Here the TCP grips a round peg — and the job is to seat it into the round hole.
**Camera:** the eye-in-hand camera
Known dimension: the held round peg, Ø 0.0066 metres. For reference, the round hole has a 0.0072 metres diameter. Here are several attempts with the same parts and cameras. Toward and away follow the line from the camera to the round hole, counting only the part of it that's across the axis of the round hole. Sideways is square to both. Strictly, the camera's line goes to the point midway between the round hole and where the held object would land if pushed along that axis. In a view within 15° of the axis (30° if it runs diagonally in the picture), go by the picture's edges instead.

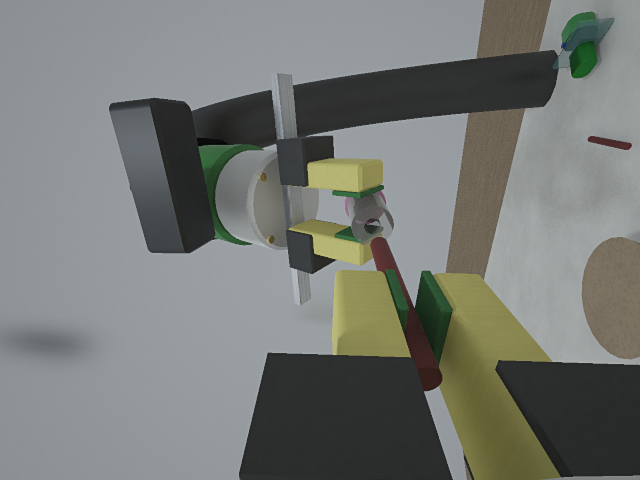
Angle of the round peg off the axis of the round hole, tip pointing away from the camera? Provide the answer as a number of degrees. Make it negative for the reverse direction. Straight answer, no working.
0

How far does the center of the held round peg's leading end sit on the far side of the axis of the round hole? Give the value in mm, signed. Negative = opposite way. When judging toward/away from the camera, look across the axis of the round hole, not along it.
0
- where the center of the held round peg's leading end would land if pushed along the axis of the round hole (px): [372, 226]
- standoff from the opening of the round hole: 19 mm

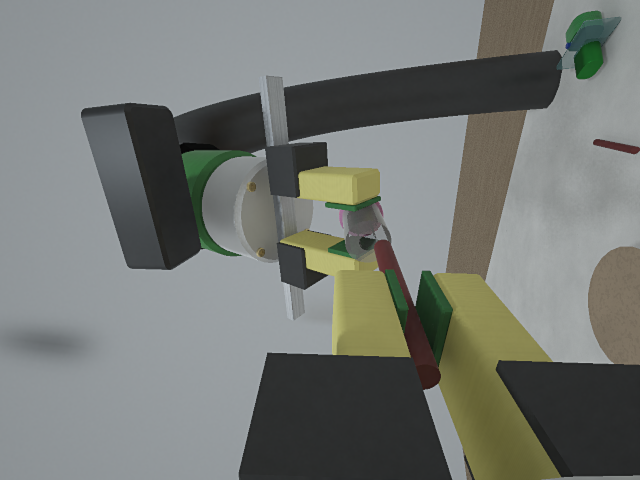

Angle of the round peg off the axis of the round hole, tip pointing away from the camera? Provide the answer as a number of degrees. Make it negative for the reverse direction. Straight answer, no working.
2
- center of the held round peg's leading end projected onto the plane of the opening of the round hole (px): [380, 240]
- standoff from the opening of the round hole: 6 mm

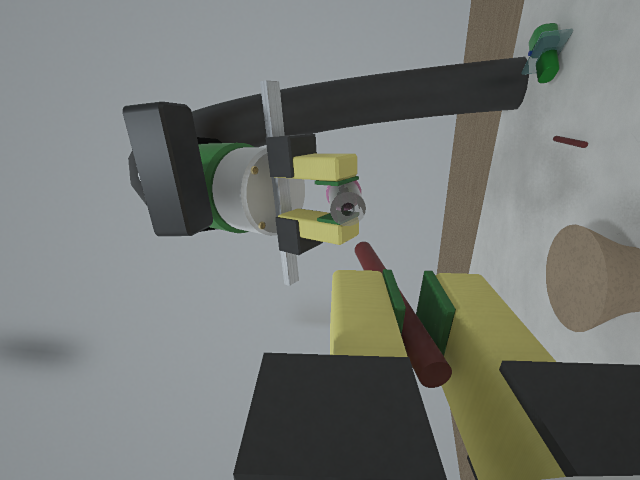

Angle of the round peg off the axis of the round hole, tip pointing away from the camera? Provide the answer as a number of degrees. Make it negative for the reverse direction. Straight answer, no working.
1

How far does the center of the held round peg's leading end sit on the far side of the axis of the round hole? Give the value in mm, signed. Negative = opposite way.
1
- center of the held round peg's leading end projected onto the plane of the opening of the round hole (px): [351, 210]
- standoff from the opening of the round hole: 46 mm

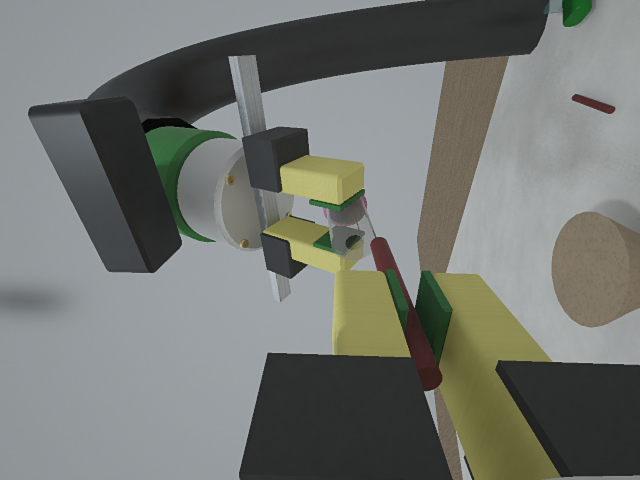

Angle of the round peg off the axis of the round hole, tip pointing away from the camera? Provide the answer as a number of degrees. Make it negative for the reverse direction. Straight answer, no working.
11

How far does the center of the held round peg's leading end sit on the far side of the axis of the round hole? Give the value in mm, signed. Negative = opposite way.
-1
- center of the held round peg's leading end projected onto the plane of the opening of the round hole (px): [375, 234]
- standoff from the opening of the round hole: 7 mm

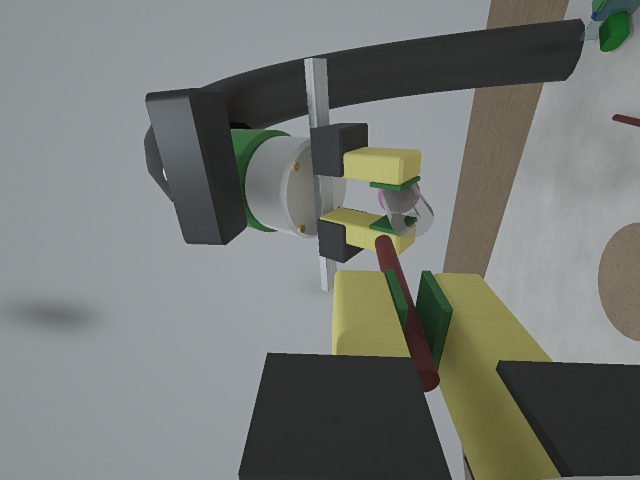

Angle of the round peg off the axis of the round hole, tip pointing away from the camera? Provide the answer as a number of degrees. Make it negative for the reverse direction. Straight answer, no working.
4

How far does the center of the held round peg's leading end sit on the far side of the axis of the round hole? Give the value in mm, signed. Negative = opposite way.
-7
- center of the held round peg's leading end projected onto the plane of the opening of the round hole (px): [376, 219]
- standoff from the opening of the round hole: 20 mm

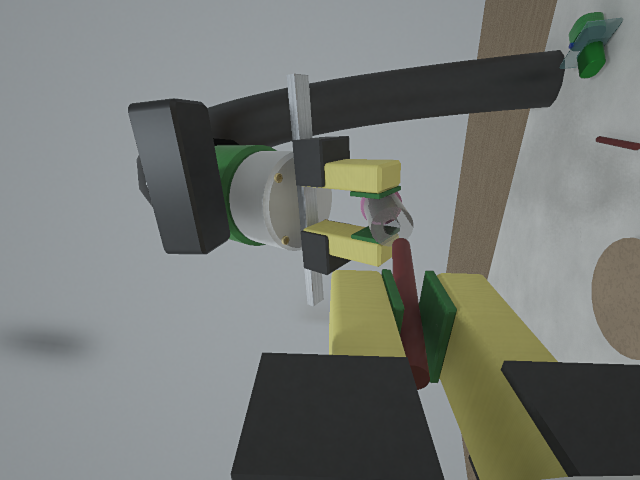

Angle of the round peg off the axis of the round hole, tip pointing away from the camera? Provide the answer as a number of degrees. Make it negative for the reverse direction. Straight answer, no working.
5

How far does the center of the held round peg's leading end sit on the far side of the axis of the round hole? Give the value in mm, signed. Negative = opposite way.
0
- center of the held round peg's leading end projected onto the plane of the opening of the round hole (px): [391, 227]
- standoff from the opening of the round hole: 19 mm

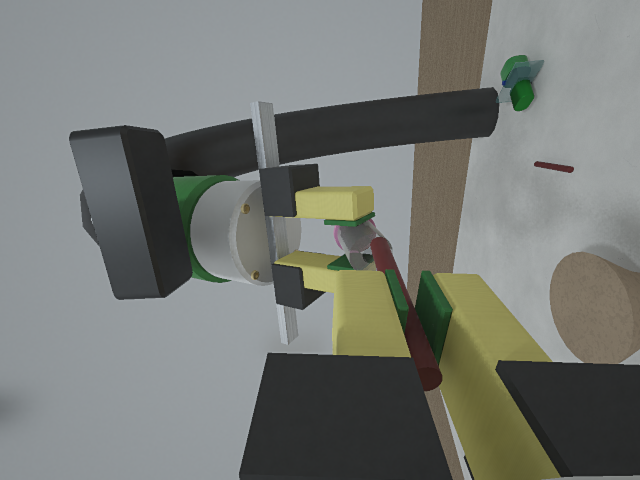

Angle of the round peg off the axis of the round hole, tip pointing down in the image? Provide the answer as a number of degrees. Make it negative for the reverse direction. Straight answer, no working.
-5

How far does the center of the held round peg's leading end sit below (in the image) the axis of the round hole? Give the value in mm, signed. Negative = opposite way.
-7
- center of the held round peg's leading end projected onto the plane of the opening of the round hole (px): [373, 238]
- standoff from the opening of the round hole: 8 mm

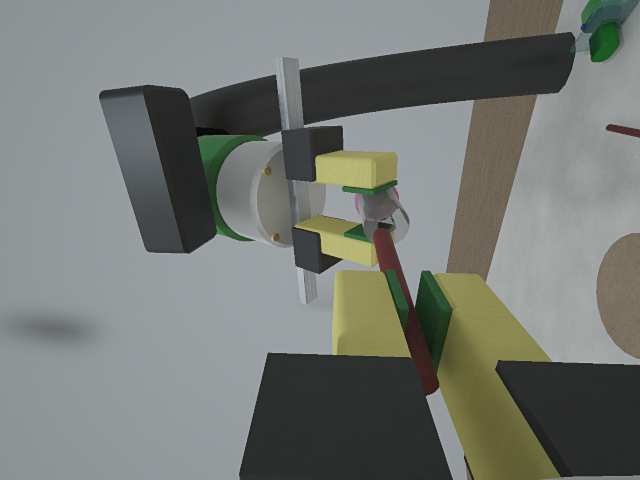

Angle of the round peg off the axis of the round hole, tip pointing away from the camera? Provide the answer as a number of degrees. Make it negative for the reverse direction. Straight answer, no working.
-3

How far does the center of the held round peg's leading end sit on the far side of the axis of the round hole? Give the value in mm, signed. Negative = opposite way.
-1
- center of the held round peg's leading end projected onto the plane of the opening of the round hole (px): [378, 225]
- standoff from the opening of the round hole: 9 mm
